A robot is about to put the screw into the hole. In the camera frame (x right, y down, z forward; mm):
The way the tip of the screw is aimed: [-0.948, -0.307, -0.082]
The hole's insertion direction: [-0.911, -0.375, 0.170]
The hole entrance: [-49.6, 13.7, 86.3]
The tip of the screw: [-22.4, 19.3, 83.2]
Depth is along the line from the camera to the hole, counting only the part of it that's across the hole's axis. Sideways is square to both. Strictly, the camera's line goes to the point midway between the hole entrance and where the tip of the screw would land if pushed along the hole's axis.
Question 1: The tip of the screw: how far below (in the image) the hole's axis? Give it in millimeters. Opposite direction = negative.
-5.5

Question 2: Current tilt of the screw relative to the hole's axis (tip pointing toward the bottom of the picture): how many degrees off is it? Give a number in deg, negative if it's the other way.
9

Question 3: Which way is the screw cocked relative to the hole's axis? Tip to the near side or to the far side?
near side
